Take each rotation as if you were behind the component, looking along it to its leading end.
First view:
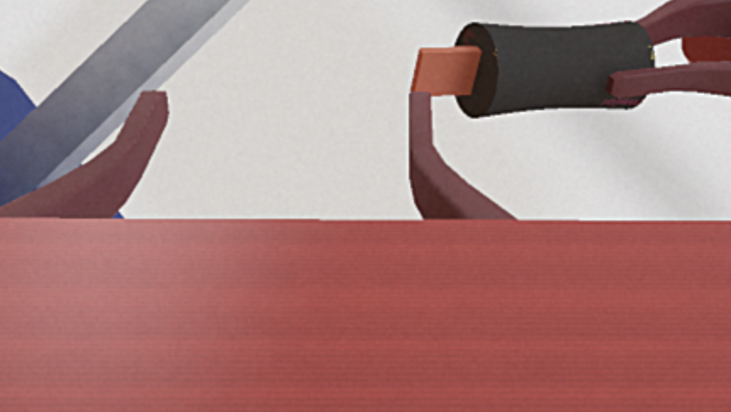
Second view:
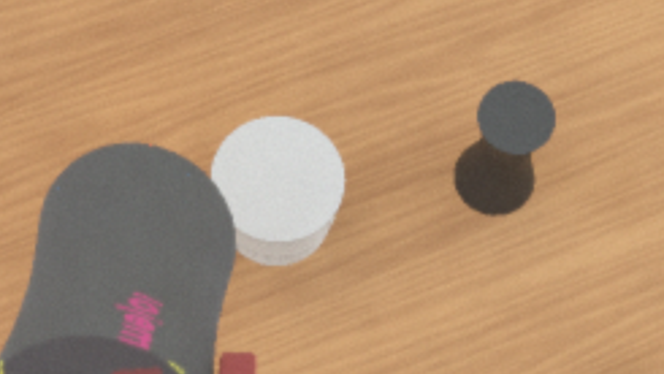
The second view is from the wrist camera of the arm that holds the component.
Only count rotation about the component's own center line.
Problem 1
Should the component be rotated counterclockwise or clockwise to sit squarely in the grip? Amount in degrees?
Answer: clockwise, 6°
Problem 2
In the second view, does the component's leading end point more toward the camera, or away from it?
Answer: away
